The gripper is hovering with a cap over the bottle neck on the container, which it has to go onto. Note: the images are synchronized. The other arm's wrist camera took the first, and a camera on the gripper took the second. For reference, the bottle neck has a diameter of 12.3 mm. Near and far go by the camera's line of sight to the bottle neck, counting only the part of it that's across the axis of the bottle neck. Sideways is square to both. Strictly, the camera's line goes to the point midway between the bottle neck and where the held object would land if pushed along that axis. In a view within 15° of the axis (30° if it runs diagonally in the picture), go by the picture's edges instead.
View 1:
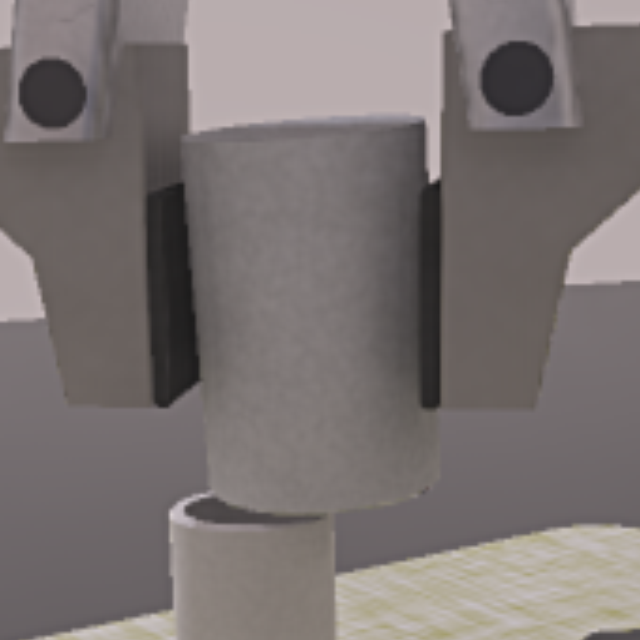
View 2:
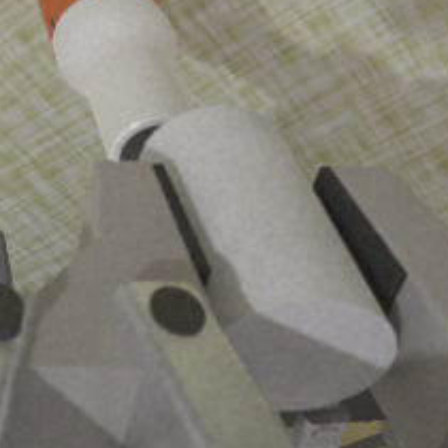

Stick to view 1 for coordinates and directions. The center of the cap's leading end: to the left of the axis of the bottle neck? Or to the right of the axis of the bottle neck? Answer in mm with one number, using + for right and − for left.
5.6
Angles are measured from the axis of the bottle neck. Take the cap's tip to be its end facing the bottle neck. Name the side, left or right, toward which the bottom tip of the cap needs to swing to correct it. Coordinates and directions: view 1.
left
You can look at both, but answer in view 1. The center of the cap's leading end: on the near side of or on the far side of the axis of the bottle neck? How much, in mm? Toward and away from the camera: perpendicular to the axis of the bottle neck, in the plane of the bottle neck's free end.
Far side, 0.2 mm
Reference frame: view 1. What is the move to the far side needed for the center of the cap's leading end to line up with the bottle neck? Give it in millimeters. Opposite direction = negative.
-0.2
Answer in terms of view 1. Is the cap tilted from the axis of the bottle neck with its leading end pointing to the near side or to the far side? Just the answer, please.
Far side
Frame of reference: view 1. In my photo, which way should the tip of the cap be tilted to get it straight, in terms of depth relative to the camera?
Toward the camera
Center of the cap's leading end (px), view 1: (325, 482)
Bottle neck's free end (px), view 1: (250, 506)
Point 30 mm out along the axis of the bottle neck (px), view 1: (233, 90)
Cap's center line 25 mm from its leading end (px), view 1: (303, 138)
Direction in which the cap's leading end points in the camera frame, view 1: [0.08, 0.94, 0.32]
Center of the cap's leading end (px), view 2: (209, 157)
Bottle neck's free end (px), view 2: (159, 154)
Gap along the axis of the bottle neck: 1.6 mm
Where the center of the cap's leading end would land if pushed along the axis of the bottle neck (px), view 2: (205, 148)
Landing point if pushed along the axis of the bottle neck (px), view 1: (325, 503)
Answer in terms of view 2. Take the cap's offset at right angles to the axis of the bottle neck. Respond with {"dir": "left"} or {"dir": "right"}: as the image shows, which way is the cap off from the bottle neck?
{"dir": "right"}
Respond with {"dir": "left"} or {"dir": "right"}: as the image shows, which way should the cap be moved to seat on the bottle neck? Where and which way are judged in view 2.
{"dir": "left"}
